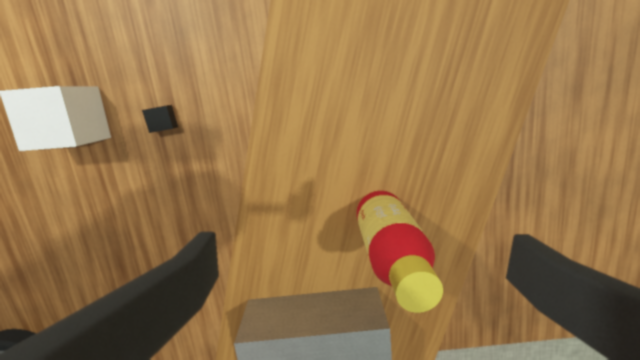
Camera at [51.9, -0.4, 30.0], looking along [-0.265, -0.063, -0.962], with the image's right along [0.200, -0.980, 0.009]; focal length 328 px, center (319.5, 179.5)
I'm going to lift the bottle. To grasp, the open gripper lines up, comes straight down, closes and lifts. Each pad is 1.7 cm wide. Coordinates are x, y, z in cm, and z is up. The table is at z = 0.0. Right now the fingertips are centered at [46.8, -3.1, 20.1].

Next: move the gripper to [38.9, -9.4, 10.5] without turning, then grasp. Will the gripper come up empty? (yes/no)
yes

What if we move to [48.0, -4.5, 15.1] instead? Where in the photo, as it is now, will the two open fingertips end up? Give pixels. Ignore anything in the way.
[282, 188] and [487, 189]
